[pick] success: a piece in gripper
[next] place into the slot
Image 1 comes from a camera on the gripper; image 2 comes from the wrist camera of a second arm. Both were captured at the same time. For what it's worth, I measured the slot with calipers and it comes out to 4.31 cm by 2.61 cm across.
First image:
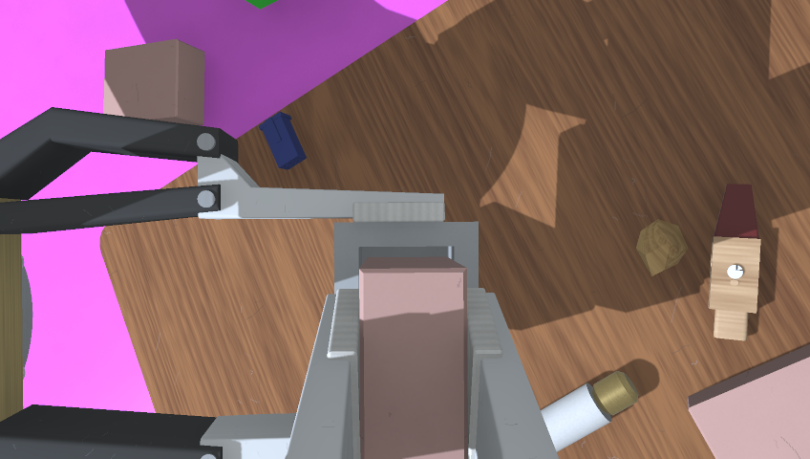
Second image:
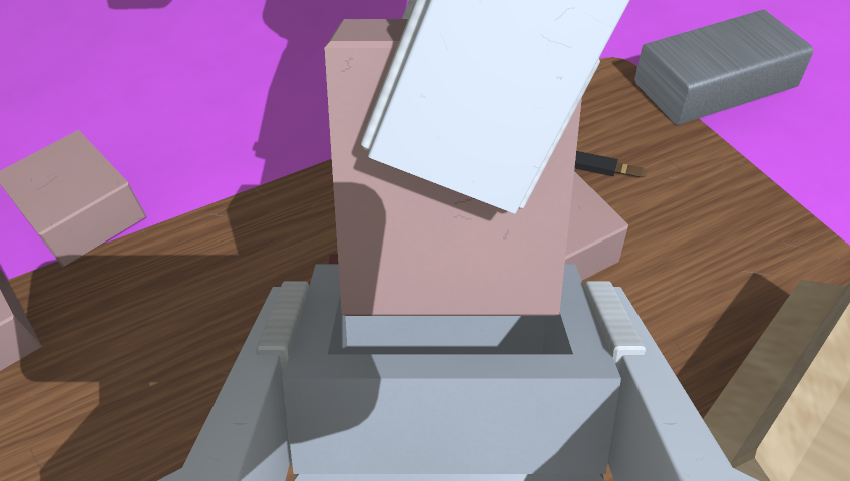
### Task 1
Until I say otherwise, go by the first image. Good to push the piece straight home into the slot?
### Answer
Yes. It's lined up and straight, so push it straight in.

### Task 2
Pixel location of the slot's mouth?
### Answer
[406, 325]

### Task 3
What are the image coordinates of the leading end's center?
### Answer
[407, 328]

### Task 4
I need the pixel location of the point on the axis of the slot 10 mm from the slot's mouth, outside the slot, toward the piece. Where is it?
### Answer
[407, 331]

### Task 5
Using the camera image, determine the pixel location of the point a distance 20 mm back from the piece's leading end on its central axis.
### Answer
[409, 342]

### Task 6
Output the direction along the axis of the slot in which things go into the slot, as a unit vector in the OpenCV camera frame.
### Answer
[-0.02, -0.01, 1.00]

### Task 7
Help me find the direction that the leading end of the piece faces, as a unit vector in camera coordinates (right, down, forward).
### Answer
[-0.02, -0.01, 1.00]

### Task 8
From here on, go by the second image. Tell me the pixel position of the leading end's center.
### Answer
[448, 287]

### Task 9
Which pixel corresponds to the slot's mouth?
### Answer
[448, 313]

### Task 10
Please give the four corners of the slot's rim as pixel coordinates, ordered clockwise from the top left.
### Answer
[343, 279], [549, 279], [573, 354], [327, 354]

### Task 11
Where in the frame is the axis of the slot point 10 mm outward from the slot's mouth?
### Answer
[449, 268]

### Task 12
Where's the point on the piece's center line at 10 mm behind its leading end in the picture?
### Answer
[449, 240]

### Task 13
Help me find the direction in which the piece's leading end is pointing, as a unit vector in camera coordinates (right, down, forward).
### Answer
[0.00, 0.89, 0.45]

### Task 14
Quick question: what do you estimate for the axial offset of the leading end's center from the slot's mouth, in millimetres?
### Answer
5.8

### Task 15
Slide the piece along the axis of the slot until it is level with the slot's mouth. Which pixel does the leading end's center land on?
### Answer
[448, 313]

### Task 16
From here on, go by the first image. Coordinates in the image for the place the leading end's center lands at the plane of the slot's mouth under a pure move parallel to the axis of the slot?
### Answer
[406, 325]
